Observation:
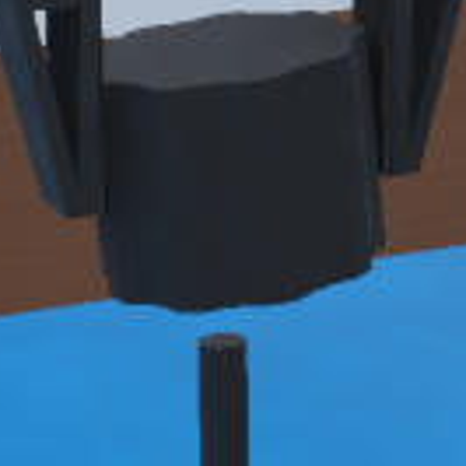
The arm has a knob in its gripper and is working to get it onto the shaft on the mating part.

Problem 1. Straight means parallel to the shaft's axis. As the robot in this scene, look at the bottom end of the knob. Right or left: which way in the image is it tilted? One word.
right

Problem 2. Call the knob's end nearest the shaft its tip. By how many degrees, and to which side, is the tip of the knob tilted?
5° to the right

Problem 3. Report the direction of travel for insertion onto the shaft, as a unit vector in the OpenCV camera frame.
[0.00, 0.99, 0.12]

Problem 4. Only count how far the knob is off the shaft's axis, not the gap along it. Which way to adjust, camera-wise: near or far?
Far.

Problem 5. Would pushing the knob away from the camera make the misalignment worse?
No

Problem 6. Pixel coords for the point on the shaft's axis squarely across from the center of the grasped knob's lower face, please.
[220, 231]

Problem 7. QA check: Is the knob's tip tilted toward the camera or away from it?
The tip is tilted 2° away from the camera.

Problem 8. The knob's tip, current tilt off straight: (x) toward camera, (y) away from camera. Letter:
y

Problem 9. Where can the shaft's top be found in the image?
[222, 340]

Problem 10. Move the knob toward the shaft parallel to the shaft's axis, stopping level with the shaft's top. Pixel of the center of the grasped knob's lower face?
[246, 378]

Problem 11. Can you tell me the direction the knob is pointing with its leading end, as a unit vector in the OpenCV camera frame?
[0.07, 0.98, 0.16]

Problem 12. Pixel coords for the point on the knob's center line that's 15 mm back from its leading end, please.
[230, 129]

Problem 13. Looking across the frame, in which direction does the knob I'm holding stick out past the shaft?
To the right.

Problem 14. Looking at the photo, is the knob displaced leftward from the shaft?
No

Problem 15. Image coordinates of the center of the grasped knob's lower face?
[244, 266]

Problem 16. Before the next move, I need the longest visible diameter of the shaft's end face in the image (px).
50 px

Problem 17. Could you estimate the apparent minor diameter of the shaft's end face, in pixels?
15 px

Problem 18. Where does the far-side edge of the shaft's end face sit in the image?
[222, 332]

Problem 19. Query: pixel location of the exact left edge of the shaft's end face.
[197, 341]

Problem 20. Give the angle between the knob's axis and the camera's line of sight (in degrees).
72°

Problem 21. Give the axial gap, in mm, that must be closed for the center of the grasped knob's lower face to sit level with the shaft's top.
12 mm
